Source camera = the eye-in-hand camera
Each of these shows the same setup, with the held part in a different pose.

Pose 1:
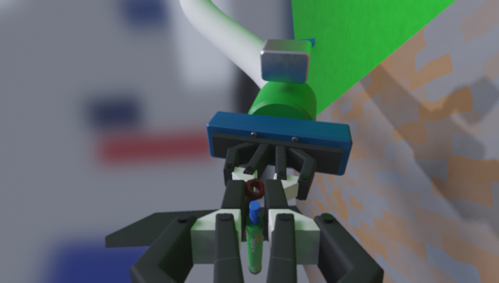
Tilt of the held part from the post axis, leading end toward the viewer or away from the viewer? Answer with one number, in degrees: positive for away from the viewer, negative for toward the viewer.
-5
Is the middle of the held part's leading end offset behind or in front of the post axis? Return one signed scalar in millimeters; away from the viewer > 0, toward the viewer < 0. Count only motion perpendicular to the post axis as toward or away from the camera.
1
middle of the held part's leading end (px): x=252, y=192
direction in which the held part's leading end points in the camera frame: [-0.36, 0.68, 0.64]
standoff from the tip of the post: 12 mm

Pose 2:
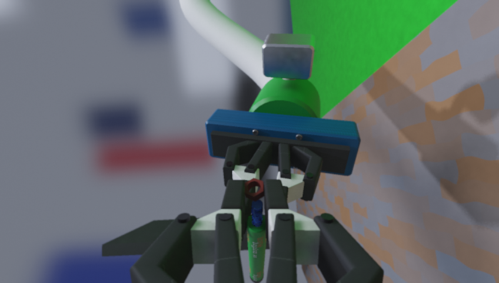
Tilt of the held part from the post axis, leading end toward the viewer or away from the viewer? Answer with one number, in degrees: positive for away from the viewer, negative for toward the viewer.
1
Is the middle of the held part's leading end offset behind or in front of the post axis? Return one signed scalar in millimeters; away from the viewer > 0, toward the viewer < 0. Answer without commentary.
6
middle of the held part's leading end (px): x=255, y=192
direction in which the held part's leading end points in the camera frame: [0.18, 0.68, 0.71]
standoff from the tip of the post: 1 mm

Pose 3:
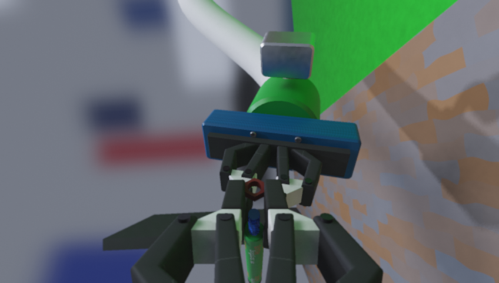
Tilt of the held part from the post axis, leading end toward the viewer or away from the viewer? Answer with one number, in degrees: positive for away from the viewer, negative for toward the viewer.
-1
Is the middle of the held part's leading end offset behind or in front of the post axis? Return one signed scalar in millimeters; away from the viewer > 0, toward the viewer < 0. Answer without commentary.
12
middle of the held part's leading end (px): x=254, y=192
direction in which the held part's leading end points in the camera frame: [0.02, 0.68, 0.73]
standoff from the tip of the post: 0 mm

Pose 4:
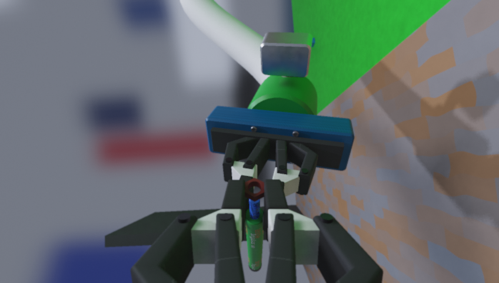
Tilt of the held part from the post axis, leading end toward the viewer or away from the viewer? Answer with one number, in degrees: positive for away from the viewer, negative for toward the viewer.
0
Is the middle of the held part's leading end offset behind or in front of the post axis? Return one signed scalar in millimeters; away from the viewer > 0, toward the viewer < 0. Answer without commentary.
0
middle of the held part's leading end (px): x=254, y=192
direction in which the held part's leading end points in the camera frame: [0.02, 0.67, 0.74]
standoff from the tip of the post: 7 mm
